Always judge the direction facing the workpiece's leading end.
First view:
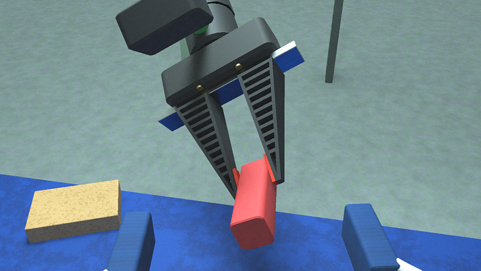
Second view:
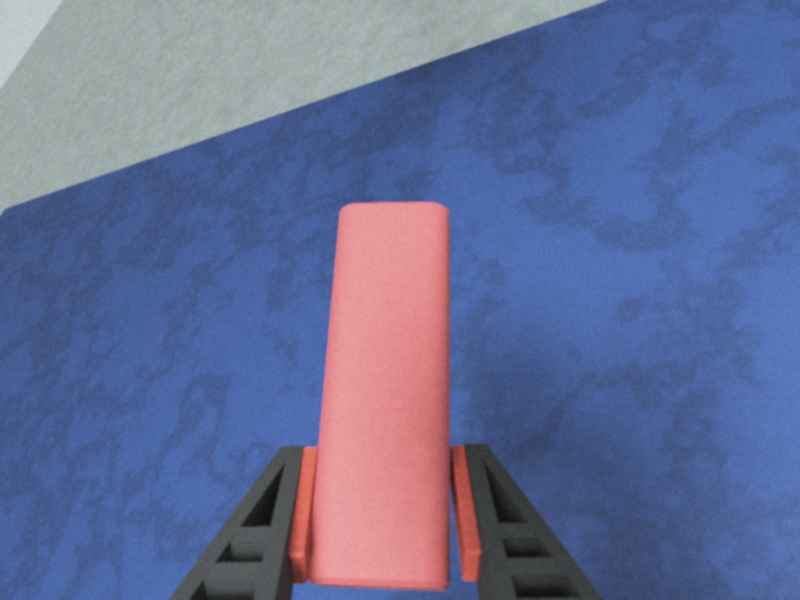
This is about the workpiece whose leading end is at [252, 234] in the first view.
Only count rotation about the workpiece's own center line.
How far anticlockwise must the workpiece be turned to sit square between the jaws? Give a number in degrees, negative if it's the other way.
5
